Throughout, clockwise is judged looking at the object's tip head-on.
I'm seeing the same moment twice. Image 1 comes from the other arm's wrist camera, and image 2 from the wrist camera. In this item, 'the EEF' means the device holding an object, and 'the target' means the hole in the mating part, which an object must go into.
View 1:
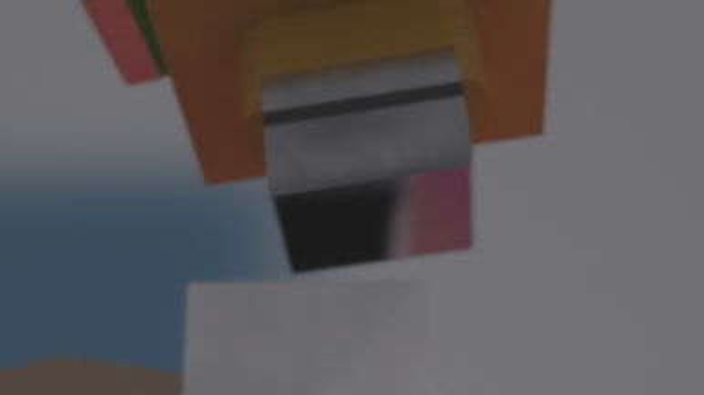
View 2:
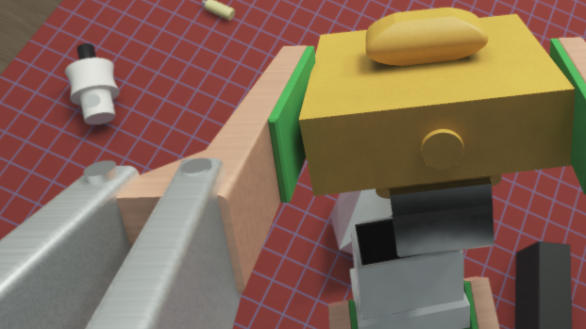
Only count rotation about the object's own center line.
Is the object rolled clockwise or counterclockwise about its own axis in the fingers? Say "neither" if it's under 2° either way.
clockwise
